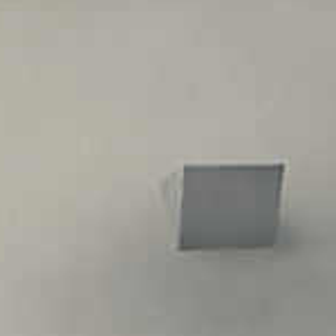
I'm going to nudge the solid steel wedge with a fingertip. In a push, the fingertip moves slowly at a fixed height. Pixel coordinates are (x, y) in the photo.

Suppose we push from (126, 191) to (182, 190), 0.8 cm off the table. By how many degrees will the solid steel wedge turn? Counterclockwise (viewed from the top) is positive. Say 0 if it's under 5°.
-16
